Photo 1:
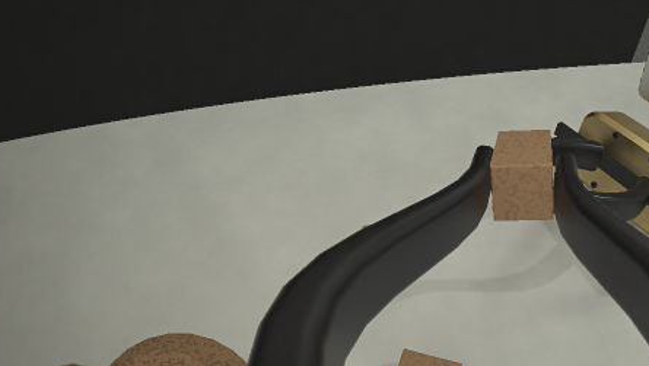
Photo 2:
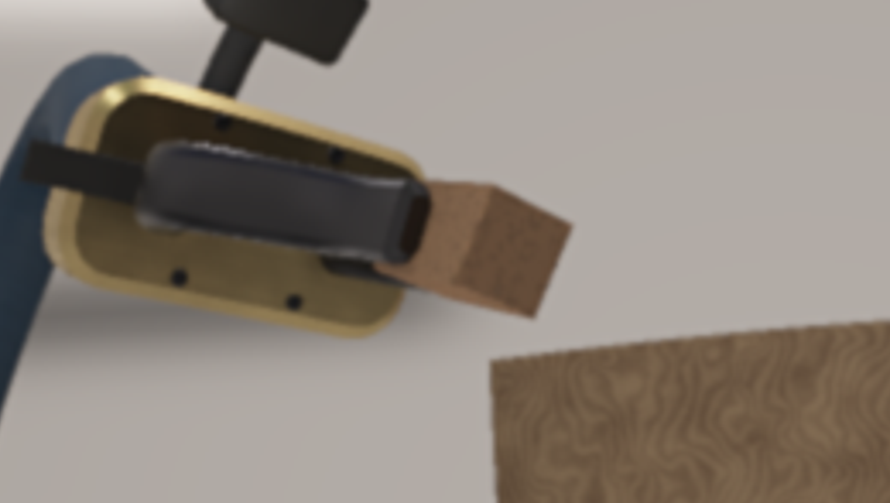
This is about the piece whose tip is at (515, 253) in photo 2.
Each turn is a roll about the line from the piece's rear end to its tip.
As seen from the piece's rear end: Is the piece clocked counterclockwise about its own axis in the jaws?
Yes
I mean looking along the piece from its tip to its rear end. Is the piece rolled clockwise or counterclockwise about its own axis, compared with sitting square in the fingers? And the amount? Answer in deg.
7° clockwise
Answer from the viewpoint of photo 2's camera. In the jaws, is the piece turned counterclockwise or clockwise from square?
Clockwise
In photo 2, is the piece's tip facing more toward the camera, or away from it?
Toward
